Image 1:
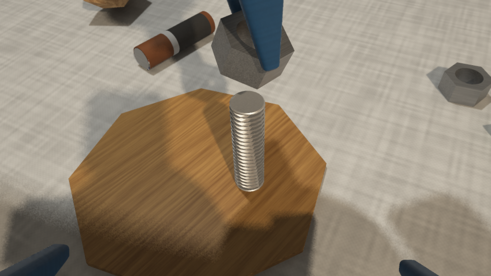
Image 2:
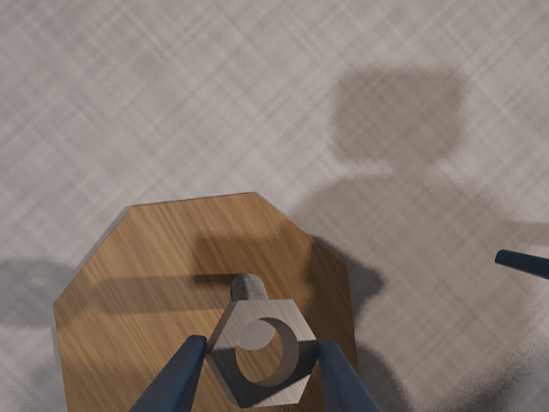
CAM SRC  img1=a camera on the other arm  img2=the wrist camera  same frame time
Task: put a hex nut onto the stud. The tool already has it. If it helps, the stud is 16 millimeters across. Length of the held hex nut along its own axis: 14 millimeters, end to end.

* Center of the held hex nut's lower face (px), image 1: [245, 61]
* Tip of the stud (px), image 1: [247, 101]
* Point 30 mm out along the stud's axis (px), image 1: [245, 41]
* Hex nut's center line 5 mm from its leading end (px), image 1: [250, 51]
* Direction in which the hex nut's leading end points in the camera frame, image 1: [-0.33, 0.56, 0.76]
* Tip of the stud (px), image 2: [252, 327]
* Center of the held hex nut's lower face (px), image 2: [254, 349]
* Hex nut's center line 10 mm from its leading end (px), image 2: [264, 350]
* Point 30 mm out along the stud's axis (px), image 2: [256, 362]
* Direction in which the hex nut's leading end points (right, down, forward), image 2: [-0.30, 0.27, 0.92]
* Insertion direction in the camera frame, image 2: [-0.09, -0.03, 1.00]
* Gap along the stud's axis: 21 mm
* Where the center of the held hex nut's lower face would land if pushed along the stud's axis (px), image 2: [251, 327]
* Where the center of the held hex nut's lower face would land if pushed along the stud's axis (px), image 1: [247, 101]

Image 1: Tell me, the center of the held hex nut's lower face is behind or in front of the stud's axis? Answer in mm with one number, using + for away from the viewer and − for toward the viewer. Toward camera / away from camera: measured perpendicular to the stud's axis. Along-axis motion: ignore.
0

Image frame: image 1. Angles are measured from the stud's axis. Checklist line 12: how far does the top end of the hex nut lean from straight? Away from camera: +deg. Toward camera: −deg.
-6.9°

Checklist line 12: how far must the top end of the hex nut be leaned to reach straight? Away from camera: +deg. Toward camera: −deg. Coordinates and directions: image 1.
6.9°

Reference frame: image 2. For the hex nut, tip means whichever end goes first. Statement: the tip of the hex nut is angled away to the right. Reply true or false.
false
